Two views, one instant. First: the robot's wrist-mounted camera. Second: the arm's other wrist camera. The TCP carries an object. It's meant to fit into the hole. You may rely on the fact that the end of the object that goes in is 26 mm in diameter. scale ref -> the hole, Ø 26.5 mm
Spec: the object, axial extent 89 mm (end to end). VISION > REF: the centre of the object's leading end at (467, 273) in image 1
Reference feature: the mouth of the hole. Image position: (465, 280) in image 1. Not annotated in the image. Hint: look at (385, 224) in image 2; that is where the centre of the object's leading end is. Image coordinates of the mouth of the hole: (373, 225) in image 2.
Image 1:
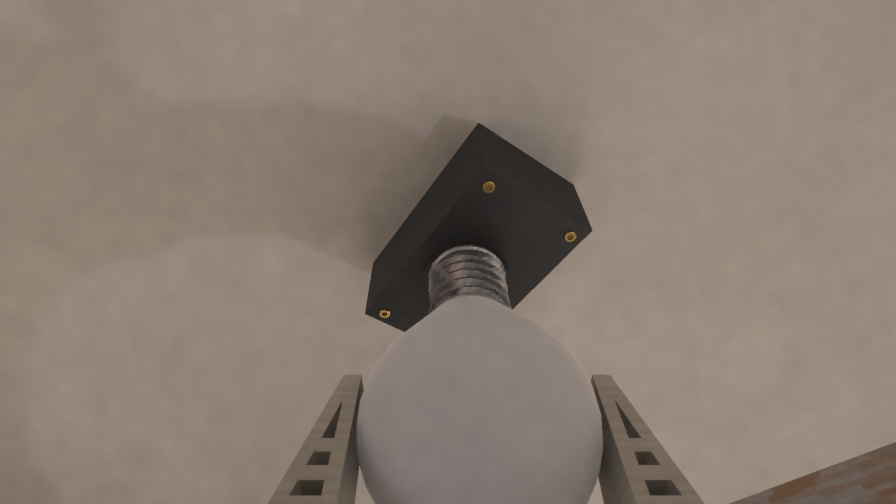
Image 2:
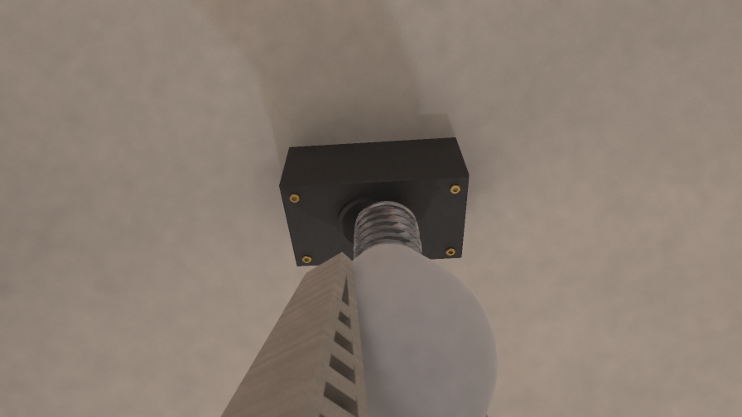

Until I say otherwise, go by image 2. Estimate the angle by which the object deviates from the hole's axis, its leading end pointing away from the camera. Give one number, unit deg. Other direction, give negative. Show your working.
If it were straight, the object would be seen about 40° from end-on
It's seen about 40° from end-on
Its tail end leans 40 - 40 = 0°
Final answer: 0
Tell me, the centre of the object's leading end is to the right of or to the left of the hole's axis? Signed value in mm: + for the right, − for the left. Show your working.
Leading end at (385, 224), hole at (373, 225)
Gap along the axis ≈ 3.9 mm
Pushed straight in, it lands at (385, 218)
Its miss has a component of 12.7 px to the right
Scale that way ≈ 2.41 px/mm
Offset = 12.7 / 2.41 = 5.3 mm
Final answer: 5.3
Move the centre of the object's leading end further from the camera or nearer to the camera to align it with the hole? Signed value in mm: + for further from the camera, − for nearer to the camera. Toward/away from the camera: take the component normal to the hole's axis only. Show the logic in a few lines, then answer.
Image 2: leading end at (385, 224), hole at (373, 225)
Image 1: leading end at (467, 273), hole at (465, 280)
Let g be the gap along the axis, d the offset away from image 2's camera, and s the offset to the right in image 2
s ≈ 5.3 mm
In image 2 it looks -0.3 mm out along the axis: 0.64 g + 0.77 d - 0.02 s = -0.3
In image 1 it looks 0.6 mm across the axis (right is positive): 0.78 d + 0.62 s = 0.6
Solving: g = 3.8 mm, d = -3.4 mm
Final answer: 3.4
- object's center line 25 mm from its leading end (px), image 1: (470, 326)
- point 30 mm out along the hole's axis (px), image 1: (469, 343)
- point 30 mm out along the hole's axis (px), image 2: (374, 278)
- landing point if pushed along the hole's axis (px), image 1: (466, 266)
